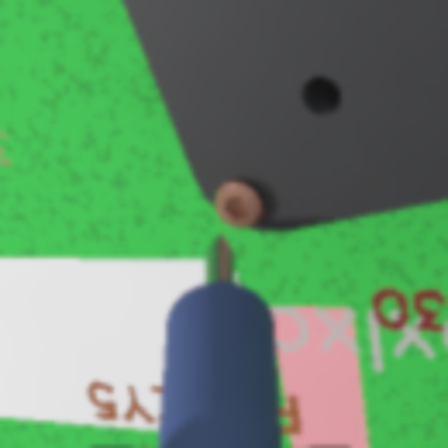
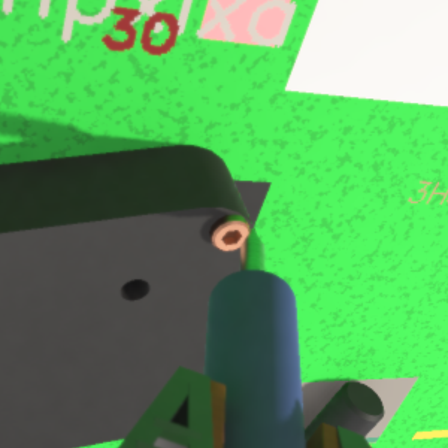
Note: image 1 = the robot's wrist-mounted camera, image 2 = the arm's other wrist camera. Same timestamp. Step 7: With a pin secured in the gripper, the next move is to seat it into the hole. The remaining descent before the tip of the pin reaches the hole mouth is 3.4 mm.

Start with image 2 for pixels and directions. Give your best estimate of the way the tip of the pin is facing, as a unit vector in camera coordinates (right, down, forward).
[0.00, -0.62, 0.79]

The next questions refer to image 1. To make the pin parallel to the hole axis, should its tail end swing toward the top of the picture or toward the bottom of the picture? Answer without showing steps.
Up

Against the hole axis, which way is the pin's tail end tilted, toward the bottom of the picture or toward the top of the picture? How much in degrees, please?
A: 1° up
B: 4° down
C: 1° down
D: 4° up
B

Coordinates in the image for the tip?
[220, 233]

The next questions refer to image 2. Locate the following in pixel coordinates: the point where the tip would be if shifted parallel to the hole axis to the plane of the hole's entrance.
[246, 215]

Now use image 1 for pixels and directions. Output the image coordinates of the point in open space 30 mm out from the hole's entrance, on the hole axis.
[235, 191]

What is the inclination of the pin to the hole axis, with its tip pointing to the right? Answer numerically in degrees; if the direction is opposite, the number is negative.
-21

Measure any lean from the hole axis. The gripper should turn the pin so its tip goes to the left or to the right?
So the tip goes to the right.

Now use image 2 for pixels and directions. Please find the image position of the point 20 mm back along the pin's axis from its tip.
[252, 302]

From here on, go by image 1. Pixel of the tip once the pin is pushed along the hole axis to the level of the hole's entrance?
[229, 222]

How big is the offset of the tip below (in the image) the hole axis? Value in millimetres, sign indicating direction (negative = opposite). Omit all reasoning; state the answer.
+19.5

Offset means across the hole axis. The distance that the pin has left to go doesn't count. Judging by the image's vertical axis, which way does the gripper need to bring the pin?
Up

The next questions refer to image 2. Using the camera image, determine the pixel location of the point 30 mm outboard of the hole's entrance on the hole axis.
[178, 433]

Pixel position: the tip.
[252, 229]

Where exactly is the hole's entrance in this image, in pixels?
[135, 290]

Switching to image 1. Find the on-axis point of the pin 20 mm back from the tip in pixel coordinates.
[220, 322]

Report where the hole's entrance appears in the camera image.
[321, 96]
